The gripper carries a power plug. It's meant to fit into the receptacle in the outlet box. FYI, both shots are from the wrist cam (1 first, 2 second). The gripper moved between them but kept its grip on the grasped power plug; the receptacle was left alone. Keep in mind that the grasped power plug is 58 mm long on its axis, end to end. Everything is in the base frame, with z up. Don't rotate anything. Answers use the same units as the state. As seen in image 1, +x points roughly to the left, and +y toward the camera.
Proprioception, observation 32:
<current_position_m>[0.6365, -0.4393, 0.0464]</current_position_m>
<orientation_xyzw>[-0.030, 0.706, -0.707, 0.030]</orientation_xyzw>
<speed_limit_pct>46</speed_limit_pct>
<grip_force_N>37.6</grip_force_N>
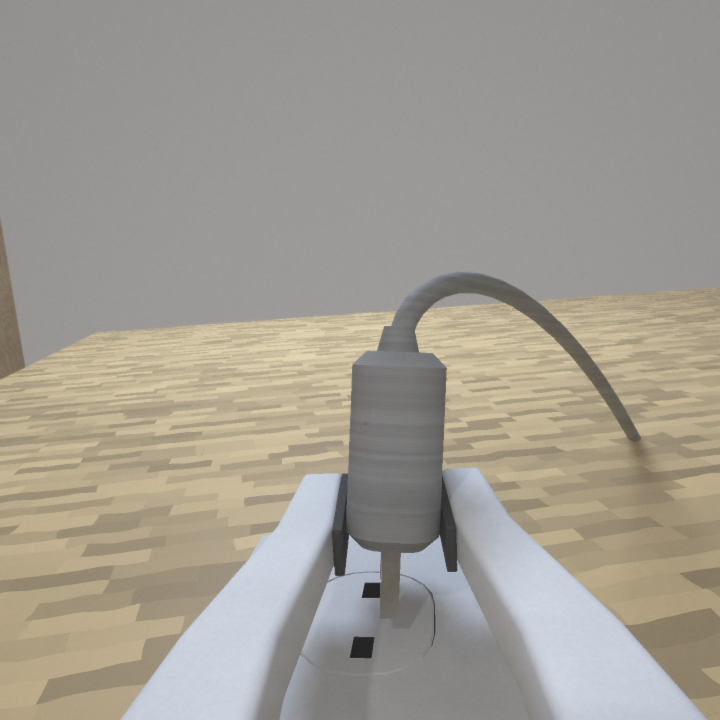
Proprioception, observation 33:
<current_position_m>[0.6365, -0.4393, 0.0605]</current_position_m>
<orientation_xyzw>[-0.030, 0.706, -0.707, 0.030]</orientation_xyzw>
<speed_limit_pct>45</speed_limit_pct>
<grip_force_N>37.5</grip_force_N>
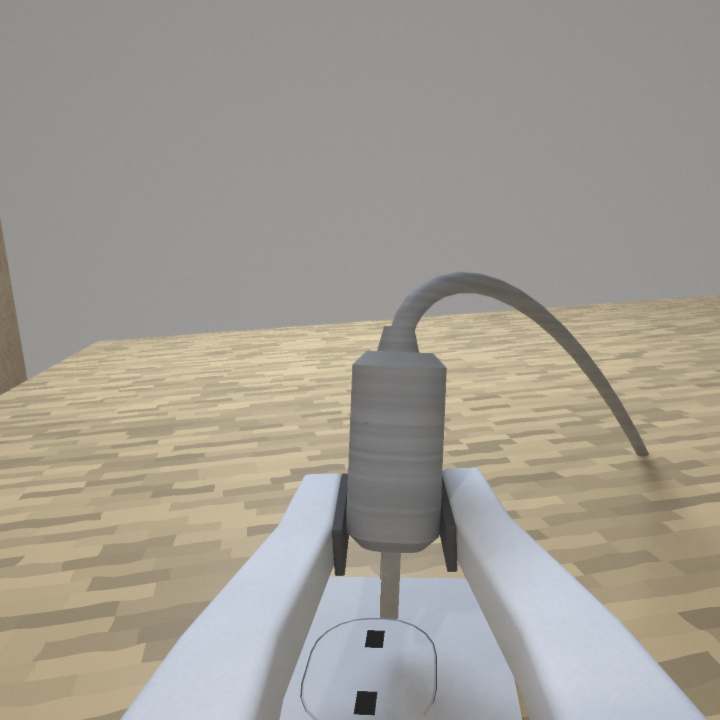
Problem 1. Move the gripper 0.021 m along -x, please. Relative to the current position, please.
[-0.0210, 0.0000, 0.0000]
